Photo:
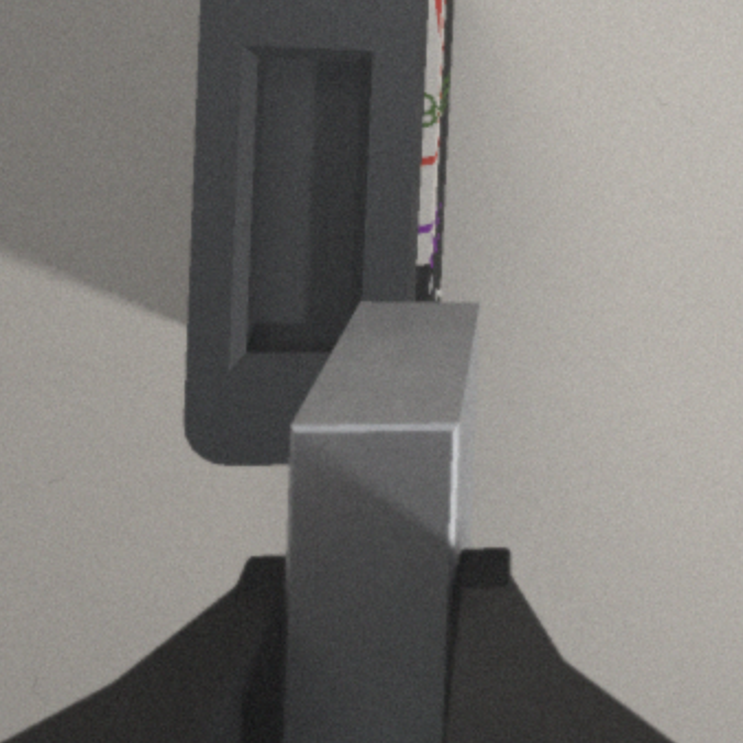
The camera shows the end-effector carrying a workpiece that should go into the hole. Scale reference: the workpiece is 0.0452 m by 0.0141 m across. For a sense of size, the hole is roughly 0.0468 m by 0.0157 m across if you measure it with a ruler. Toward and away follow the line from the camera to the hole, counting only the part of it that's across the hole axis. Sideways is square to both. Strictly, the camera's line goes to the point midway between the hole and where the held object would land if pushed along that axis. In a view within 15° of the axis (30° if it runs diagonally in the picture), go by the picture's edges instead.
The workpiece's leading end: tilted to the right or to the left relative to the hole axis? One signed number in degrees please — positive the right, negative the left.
2
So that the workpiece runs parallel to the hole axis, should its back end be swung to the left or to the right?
Right
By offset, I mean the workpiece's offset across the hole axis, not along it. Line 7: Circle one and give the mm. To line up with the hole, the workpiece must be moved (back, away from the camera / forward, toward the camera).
Forward, toward the camera, 13.8 mm
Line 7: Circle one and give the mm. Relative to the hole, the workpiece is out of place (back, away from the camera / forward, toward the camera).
Back, away from the camera, 13.8 mm
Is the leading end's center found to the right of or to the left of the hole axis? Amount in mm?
29.2 mm right
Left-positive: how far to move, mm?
29.2 mm
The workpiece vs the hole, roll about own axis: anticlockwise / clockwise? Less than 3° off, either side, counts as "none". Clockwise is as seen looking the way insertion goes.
none
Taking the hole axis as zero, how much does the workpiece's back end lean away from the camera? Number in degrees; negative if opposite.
-1
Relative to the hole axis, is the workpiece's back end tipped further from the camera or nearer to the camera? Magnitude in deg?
1° nearer
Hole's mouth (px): (301, 209)
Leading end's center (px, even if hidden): (414, 487)
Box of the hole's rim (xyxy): [242, 58, 359, 357]
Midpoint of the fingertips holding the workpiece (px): (378, 652)
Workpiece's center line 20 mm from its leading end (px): (393, 574)
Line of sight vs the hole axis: 16°
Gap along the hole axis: 43.9 mm
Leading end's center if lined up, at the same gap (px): (228, 294)
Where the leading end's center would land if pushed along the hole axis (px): (439, 357)
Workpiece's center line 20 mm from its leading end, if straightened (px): (396, 580)
